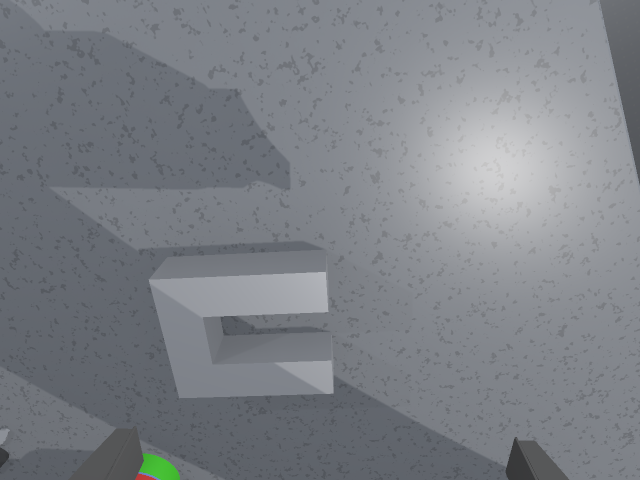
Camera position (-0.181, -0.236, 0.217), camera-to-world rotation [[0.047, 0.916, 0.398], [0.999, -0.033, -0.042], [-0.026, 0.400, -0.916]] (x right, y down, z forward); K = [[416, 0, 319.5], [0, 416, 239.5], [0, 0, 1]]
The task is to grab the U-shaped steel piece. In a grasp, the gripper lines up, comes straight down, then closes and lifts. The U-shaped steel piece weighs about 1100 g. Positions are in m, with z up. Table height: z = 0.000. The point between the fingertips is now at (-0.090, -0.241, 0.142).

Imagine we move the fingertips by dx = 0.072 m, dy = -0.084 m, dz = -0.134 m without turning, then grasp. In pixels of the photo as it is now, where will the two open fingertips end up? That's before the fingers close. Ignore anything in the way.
(124, 346) and (272, 350)

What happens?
A finger hits the U-shaped steel piece on the way in.
